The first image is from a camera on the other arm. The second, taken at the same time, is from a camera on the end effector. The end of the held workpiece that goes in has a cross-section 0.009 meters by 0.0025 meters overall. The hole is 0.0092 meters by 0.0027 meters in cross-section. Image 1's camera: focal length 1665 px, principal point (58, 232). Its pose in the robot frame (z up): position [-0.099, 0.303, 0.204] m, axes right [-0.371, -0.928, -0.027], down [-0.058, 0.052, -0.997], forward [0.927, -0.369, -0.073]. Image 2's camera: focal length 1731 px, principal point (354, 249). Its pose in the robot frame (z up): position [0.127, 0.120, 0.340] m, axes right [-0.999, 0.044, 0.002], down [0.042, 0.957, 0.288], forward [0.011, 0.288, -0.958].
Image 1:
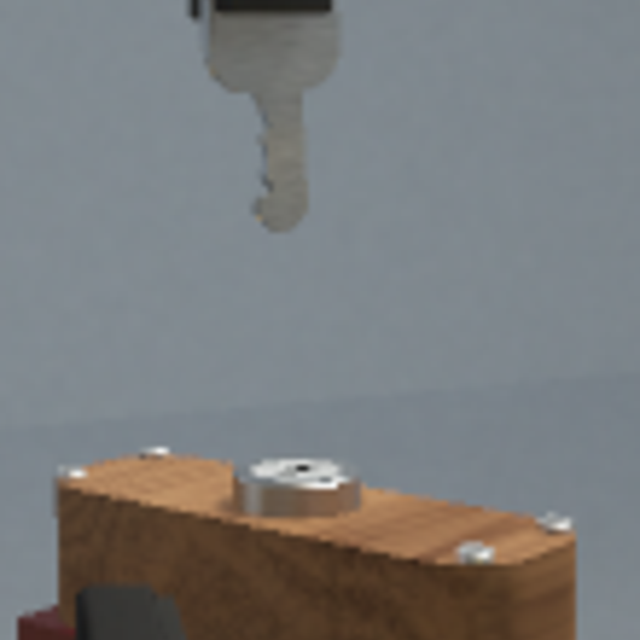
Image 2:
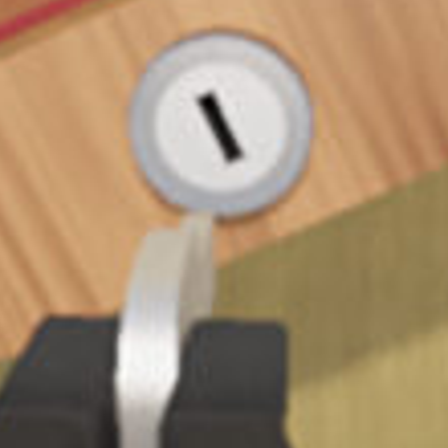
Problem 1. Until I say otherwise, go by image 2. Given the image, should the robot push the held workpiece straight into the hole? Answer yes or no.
No. Swing the held workpiece's tail end 2.3° toward the top of the picture, pivoting on its tip. Twist it 25.9° counterclockwise, as seen from its tail end. Move the held workpiece 0.11 cm left and 0.26 cm toward the top of the picture. Then push it straight in.
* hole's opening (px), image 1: (296, 470)
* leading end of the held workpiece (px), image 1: (281, 231)
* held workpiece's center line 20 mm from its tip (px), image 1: (275, 110)
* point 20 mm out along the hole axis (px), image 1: (294, 352)
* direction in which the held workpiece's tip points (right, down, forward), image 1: [0.06, 0.99, 0.09]
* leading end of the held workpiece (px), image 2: (201, 249)
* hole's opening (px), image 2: (220, 127)
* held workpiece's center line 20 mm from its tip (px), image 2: (182, 327)
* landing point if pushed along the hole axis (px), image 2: (230, 149)
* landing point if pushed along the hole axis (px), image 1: (285, 472)
